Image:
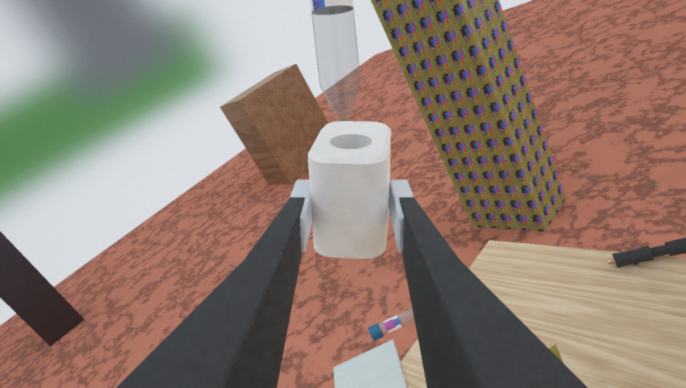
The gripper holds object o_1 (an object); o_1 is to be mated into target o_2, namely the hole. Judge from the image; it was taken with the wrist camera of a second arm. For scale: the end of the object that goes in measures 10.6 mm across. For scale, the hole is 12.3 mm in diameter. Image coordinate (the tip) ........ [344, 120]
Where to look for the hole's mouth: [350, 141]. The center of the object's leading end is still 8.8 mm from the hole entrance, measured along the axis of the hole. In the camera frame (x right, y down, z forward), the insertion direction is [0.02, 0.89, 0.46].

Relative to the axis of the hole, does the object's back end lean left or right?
Left
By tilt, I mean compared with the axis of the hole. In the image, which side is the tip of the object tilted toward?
Right
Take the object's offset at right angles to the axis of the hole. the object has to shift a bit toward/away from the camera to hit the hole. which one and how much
away, 8 mm
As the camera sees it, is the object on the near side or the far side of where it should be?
the near side
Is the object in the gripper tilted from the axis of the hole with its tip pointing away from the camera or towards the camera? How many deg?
Towards, 16 deg
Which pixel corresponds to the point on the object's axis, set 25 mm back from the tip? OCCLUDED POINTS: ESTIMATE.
[333, 20]
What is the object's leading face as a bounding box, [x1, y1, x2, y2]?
[339, 120, 349, 121]
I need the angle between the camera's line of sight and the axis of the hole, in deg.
70 deg
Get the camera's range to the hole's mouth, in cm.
13.1 cm
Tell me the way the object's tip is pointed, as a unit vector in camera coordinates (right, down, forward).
[0.10, 0.98, 0.19]
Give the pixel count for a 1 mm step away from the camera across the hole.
1.2
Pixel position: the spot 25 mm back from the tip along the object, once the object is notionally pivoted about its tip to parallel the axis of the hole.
[341, 18]
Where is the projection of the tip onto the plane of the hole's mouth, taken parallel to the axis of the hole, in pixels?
[345, 152]
